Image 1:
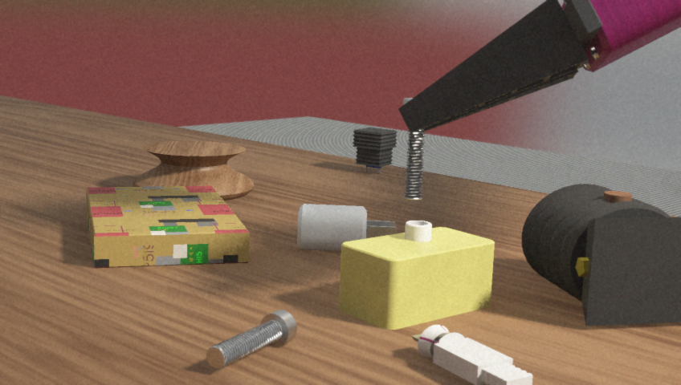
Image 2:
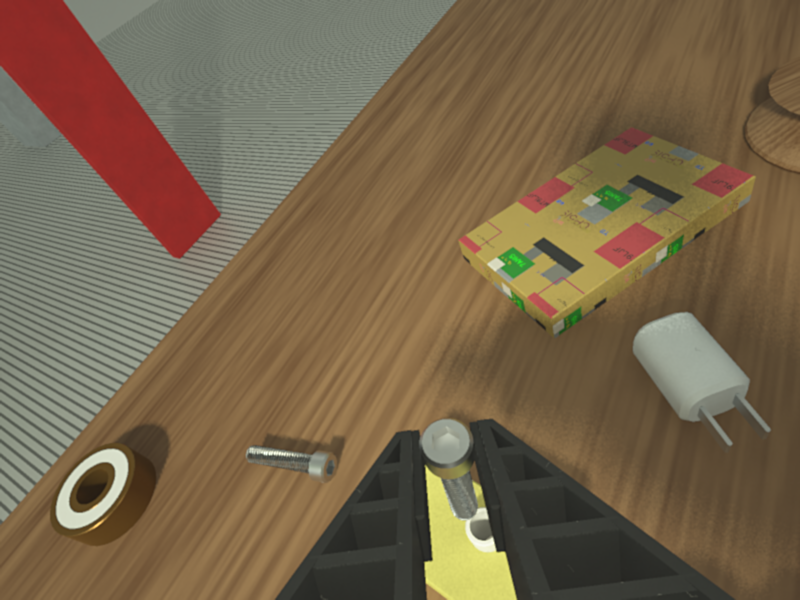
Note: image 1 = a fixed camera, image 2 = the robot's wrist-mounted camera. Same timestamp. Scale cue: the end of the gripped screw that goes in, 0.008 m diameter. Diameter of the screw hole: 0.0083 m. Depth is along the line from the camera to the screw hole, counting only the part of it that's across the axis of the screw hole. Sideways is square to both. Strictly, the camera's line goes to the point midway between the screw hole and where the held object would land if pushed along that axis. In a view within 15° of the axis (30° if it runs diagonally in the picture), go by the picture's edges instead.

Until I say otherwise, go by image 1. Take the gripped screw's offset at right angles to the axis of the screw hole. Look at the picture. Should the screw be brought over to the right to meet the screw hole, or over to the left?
right

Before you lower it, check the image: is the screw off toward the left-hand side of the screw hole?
Yes

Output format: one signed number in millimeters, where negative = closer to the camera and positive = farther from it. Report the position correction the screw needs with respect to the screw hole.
2.8

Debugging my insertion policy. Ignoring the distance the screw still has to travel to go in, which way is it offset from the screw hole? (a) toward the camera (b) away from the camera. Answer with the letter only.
a

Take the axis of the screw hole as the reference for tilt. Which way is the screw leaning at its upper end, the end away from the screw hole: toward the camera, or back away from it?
Back away from it

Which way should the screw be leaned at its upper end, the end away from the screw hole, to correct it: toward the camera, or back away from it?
Toward the camera

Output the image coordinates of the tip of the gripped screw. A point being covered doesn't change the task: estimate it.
(412, 198)

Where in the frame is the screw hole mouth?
(418, 223)

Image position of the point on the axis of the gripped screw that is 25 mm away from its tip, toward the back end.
(416, 138)

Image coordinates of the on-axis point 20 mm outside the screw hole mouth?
(421, 176)

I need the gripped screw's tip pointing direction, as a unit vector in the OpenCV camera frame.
[-0.05, 1.00, 0.08]

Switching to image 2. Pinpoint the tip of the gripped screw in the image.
(464, 506)

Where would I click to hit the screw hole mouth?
(483, 525)

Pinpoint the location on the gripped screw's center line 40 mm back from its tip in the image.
(446, 443)

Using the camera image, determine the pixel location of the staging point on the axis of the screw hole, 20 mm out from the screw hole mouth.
(469, 503)

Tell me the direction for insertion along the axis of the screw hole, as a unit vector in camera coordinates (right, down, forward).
[0.30, 0.63, 0.72]

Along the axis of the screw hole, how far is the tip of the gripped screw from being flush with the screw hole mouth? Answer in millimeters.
10.7 mm

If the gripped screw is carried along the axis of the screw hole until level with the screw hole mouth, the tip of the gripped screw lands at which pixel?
(471, 518)

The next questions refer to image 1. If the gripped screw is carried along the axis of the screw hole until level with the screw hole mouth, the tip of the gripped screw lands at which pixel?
(411, 224)
